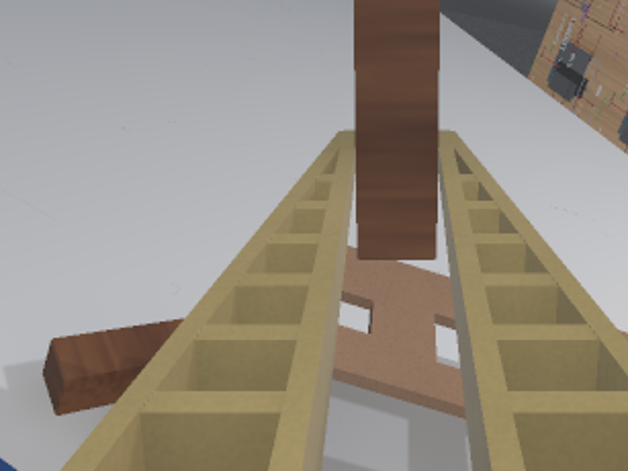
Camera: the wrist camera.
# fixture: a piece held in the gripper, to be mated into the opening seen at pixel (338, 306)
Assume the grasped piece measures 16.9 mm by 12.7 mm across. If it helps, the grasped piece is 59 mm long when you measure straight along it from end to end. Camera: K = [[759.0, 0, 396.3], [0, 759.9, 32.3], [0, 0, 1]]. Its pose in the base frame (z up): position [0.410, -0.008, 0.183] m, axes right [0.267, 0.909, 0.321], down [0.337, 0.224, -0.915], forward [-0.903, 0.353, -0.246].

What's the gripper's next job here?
Swing the piece's back end 19° right, pivoting on its tip. Move the piece 8 mm left and 13 mm to the far side. Then slide it straight in.

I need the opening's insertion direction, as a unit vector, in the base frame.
[0.00, 0.00, -1.00]

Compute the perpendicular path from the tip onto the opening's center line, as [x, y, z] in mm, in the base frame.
[-15.3, -1.4, 0.0]

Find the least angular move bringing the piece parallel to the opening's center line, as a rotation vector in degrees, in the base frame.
[-17, 7, 0]

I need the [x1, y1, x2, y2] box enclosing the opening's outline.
[300, 280, 373, 334]

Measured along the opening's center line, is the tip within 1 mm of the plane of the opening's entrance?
no

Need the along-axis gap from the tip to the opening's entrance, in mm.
29 mm

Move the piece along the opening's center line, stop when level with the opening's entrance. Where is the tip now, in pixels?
[356, 351]

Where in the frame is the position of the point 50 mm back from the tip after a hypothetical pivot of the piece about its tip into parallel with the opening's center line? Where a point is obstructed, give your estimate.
[475, 38]

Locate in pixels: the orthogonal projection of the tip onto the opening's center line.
[374, 207]

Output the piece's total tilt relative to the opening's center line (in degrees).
19°
